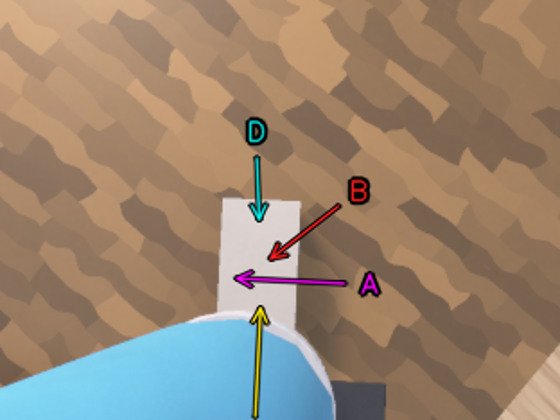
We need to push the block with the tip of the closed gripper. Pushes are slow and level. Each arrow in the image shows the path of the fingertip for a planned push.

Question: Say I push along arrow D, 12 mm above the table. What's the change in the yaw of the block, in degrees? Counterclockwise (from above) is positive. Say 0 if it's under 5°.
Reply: 0
